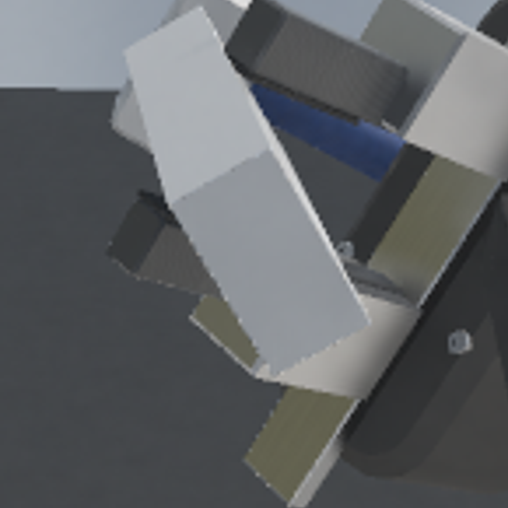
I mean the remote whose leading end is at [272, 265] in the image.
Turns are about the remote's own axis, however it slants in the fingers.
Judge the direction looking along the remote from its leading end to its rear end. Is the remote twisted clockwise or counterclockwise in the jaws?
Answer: clockwise
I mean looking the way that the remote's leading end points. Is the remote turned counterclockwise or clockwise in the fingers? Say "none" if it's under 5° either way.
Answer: counterclockwise
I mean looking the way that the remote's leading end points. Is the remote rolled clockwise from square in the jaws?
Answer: no
